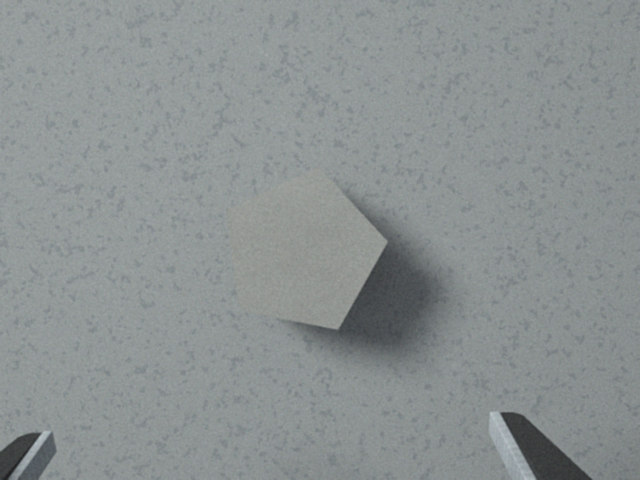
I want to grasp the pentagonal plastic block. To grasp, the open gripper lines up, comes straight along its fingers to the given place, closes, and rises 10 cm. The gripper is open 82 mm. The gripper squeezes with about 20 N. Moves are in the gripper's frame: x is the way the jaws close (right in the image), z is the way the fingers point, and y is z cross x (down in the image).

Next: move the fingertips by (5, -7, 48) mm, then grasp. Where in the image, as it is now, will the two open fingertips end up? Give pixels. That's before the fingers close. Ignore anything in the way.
(148, 301) and (453, 288)

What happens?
It's held firmly, and lifts cleanly.
